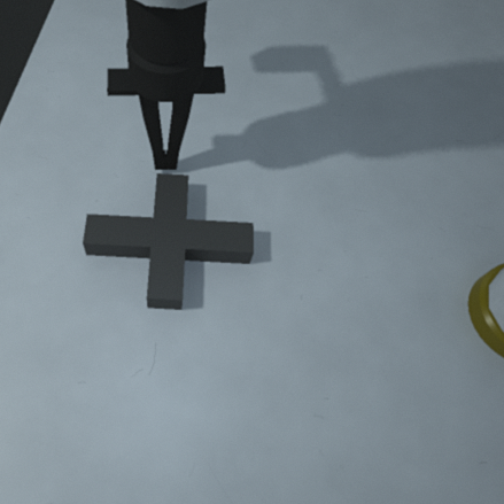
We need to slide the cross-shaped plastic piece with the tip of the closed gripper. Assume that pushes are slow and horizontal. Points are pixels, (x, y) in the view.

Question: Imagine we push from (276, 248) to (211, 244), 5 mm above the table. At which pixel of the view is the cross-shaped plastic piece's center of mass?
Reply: (168, 239)

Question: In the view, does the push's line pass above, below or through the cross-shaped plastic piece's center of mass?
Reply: Through it

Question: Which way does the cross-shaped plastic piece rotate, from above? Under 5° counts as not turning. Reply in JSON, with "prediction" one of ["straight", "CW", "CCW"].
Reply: {"prediction": "straight"}
